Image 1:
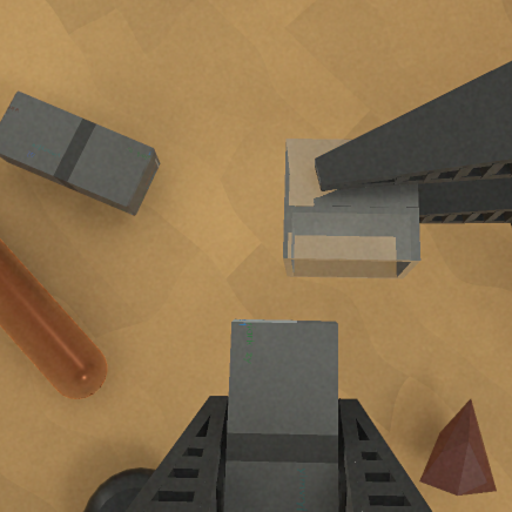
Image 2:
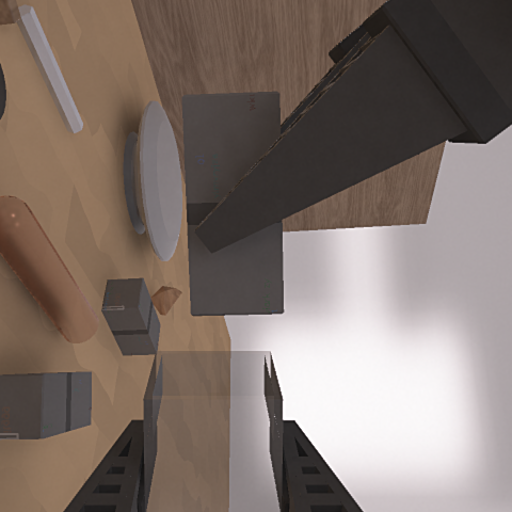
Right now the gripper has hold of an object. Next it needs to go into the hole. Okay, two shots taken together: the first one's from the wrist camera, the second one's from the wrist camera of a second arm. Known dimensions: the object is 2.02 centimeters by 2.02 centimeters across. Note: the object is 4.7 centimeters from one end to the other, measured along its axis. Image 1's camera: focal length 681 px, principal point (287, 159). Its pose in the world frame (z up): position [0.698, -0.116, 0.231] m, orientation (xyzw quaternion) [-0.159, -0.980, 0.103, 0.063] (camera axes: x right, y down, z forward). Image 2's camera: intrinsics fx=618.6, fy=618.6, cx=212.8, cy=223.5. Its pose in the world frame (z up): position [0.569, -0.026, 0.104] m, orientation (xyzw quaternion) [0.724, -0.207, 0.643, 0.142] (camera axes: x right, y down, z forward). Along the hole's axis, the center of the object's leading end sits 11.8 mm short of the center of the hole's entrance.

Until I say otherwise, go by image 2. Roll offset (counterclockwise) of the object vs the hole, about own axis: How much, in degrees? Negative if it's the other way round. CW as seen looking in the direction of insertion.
-2.0
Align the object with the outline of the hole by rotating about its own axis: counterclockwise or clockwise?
counterclockwise
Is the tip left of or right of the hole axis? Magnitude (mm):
5.3 mm right
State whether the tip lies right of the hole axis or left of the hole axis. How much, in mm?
5.3 mm right
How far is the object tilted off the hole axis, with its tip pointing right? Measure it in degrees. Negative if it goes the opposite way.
2.0
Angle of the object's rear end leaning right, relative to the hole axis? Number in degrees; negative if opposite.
-2.0
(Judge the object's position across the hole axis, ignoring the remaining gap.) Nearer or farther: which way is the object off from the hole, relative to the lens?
Farther
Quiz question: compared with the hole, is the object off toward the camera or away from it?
Away from it
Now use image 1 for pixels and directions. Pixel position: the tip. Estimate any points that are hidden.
(285, 322)
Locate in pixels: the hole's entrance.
(347, 269)
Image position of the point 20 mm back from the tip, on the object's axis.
(282, 426)
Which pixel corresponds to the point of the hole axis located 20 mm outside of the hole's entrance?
(348, 366)
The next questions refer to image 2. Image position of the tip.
(237, 303)
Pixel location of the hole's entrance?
(213, 372)
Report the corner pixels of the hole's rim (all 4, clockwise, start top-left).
(162, 353), (264, 353), (274, 395), (152, 395)
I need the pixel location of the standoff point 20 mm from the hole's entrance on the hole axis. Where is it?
(213, 281)
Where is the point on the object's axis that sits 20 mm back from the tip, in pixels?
(234, 218)
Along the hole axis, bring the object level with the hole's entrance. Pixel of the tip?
(236, 351)
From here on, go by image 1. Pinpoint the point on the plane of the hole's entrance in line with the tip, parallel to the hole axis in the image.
(286, 264)
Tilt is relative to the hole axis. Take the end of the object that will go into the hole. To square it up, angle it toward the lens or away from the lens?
Away from the lens
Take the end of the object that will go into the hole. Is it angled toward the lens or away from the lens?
Toward the lens
